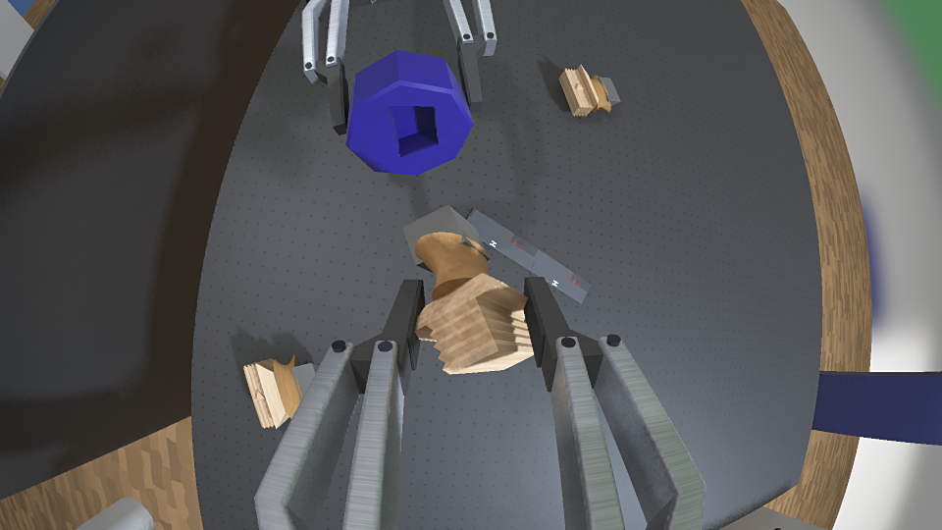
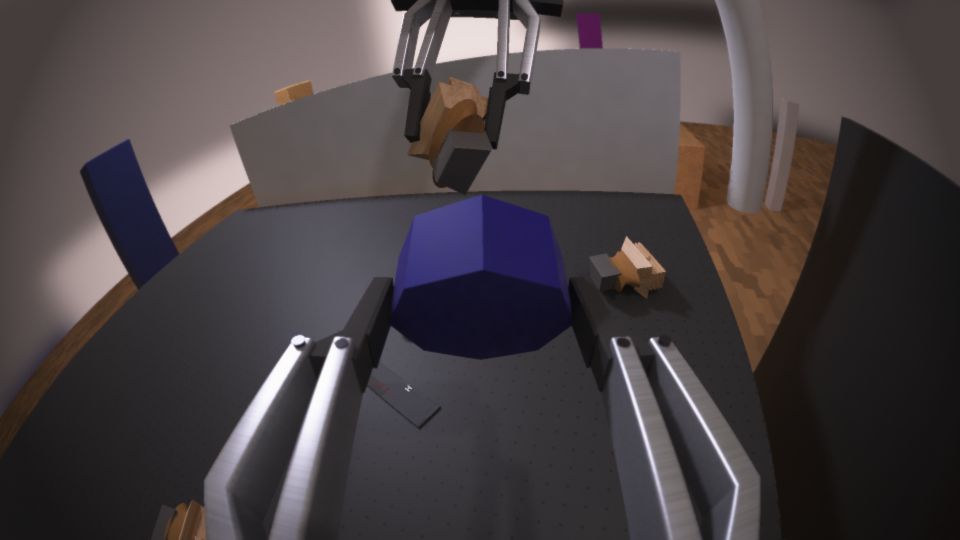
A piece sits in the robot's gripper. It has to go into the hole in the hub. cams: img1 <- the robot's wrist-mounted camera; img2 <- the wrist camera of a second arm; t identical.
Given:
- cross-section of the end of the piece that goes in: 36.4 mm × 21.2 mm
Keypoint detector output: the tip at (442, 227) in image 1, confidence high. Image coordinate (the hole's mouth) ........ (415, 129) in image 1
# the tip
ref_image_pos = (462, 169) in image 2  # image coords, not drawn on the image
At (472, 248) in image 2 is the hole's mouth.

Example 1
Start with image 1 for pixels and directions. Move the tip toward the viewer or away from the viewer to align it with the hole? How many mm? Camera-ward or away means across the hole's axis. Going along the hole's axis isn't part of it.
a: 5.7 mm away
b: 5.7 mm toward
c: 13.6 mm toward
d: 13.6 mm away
b
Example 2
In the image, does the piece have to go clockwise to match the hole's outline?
Yes.
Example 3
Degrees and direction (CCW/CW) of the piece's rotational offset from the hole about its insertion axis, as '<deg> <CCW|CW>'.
26 CCW
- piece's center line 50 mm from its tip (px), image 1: (486, 326)
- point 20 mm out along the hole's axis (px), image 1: (418, 155)
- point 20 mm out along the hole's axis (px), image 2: (472, 215)
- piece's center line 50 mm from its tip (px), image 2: (449, 125)
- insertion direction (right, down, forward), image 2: [0.00, 0.81, -0.58]
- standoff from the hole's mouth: 62.4 mm
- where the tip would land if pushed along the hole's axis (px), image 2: (458, 256)
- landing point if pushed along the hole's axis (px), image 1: (427, 135)
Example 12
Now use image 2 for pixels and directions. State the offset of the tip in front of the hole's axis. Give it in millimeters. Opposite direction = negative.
-6.0
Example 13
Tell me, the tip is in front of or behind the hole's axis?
behind
